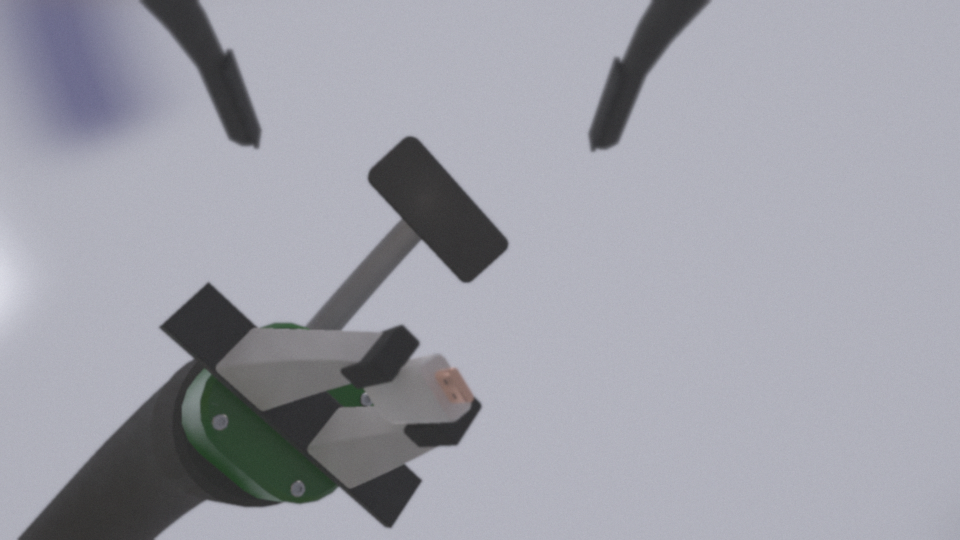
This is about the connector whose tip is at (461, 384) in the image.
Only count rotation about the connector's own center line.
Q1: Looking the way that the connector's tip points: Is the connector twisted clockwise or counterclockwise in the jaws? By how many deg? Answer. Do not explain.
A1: 15 degrees counterclockwise
